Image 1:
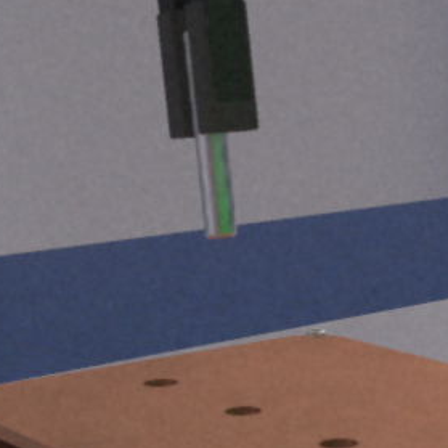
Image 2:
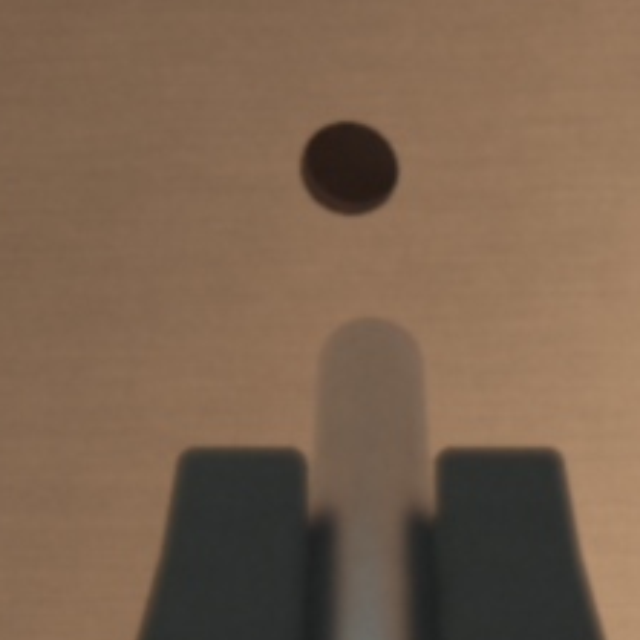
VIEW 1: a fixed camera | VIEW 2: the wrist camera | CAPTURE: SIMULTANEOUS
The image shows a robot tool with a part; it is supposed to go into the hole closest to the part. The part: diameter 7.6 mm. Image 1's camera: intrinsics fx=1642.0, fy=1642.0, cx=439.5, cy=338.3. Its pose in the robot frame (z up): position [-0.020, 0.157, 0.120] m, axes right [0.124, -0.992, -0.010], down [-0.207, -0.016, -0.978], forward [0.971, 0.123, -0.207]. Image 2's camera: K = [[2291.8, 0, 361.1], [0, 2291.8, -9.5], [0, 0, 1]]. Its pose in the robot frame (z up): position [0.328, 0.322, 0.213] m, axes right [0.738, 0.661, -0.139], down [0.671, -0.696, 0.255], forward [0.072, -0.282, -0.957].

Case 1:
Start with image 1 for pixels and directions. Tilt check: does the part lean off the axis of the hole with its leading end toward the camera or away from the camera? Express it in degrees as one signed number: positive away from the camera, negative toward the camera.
-6.8
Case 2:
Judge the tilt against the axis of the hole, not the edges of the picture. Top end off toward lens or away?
away
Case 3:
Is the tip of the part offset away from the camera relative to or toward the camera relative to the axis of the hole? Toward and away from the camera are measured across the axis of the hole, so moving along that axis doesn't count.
away
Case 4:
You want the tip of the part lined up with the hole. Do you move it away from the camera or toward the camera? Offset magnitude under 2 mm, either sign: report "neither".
toward
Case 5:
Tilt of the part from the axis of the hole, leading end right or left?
right
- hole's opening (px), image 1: (242, 410)
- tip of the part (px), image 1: (221, 237)
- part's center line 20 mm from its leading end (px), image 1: (212, 153)
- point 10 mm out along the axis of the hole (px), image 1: (241, 370)
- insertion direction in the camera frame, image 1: [0.01, 0.98, 0.21]
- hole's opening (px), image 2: (349, 168)
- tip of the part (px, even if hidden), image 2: (370, 362)
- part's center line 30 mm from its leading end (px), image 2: (370, 571)
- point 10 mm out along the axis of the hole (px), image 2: (332, 207)
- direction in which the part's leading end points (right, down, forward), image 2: [0.00, -0.25, 0.97]
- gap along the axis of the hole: 41.1 mm
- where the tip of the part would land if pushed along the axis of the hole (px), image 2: (433, 172)
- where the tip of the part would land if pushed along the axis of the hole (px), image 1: (227, 404)
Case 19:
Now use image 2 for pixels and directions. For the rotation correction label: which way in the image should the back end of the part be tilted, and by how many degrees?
Left, 7.2°
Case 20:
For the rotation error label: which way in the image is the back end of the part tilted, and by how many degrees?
Right, 7.2°
